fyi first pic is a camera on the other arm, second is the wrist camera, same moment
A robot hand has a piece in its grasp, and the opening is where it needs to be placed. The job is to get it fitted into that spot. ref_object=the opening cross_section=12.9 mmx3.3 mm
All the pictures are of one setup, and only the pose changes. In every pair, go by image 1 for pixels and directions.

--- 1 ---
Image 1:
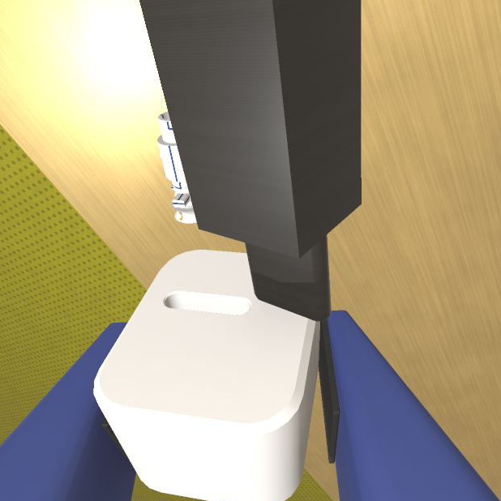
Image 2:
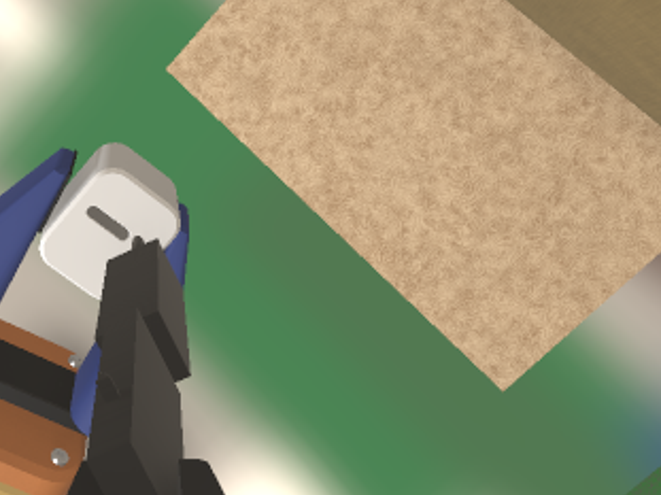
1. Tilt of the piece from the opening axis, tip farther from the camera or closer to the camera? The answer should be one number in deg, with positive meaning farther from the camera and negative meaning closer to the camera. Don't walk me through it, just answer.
-6
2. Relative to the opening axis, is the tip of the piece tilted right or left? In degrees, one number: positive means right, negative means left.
4
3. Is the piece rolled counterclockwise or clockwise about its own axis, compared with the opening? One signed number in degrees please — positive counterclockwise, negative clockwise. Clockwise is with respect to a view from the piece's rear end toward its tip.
-25
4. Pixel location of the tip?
[291, 304]
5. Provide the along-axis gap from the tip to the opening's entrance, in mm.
2 mm

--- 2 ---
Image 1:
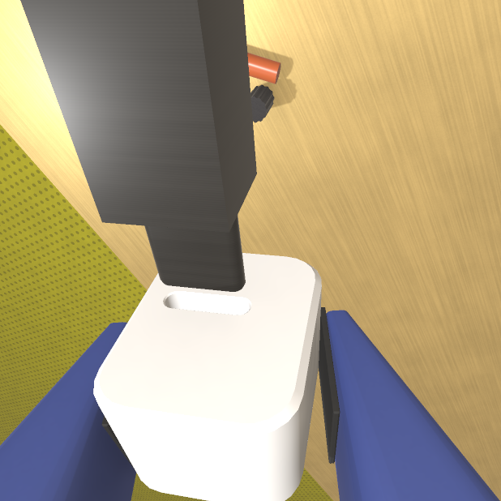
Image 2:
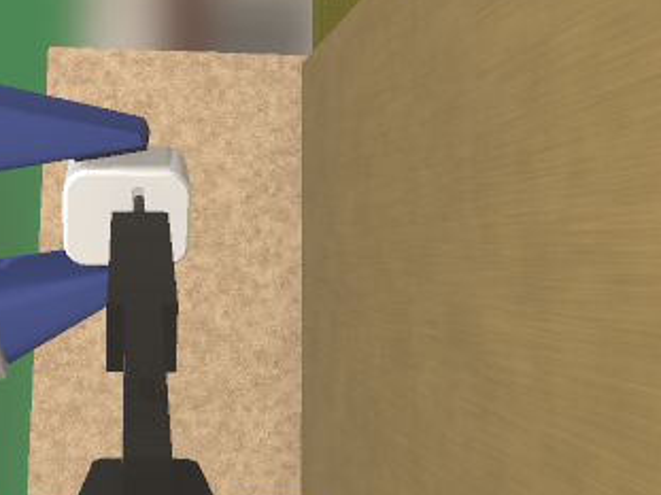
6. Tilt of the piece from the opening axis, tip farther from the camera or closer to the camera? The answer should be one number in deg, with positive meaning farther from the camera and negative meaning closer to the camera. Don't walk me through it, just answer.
0
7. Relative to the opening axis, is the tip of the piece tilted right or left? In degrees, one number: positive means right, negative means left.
0
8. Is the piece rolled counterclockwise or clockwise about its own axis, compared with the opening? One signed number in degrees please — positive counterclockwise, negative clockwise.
0
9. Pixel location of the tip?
[202, 282]
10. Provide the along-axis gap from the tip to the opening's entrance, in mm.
4 mm

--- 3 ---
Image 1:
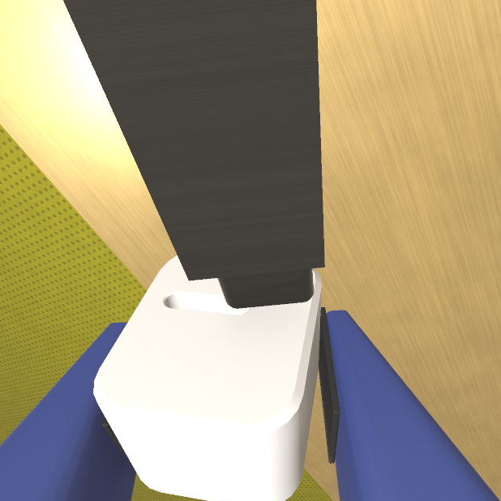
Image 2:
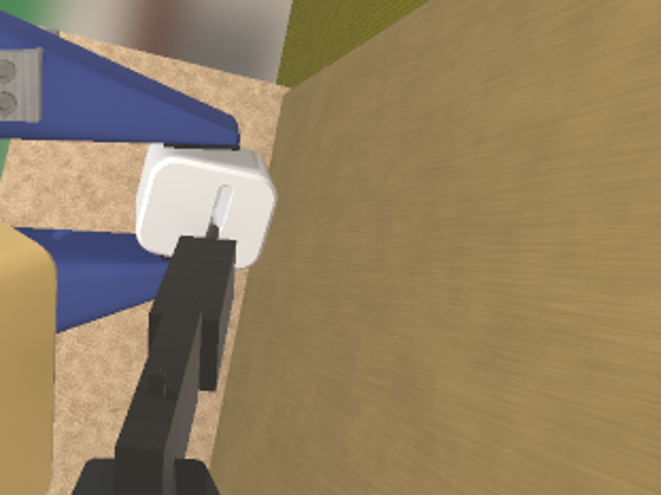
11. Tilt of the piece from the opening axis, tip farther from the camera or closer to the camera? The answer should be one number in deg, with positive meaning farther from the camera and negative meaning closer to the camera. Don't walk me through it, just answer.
11
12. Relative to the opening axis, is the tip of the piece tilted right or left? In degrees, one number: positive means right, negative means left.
6
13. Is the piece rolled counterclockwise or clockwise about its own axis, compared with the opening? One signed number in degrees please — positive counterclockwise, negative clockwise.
12
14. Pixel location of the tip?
[270, 297]
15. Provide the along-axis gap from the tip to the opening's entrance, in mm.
2 mm

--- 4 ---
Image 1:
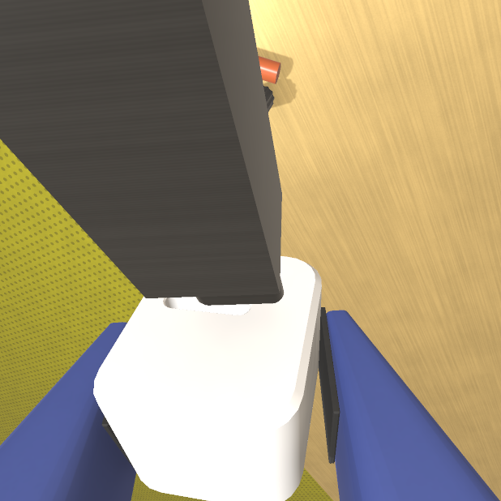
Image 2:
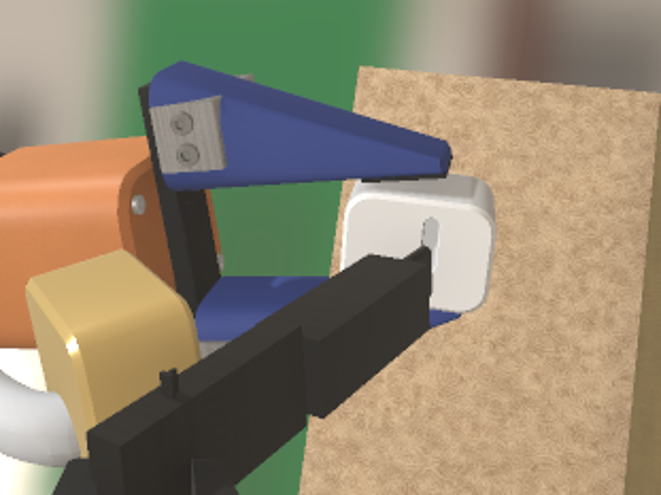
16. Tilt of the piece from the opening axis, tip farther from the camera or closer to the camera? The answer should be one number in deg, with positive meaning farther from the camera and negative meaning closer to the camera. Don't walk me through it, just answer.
20
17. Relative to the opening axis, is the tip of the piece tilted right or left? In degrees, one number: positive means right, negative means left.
9
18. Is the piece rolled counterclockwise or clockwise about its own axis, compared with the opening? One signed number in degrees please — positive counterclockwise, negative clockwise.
8
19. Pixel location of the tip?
[240, 296]
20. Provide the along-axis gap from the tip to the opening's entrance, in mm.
2 mm

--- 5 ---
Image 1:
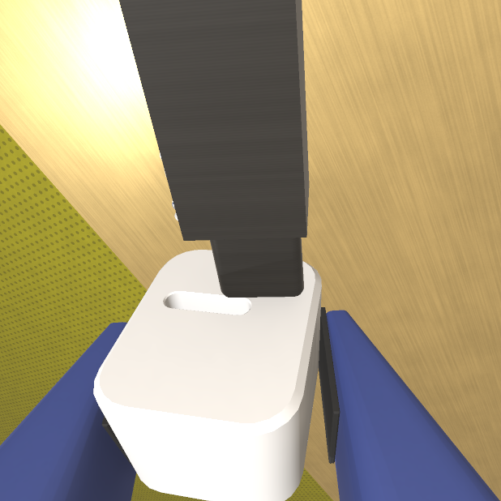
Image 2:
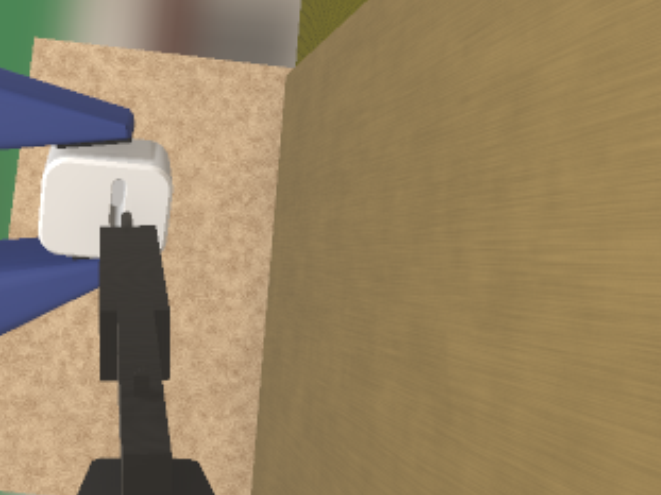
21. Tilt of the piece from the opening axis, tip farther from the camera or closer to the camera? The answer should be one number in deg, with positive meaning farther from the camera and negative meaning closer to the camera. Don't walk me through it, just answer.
-2
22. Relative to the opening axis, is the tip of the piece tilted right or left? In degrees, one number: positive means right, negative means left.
2
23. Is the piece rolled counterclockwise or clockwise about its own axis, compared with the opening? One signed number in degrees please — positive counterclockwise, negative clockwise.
6
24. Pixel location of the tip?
[262, 291]
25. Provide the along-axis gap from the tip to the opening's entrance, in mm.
0 mm
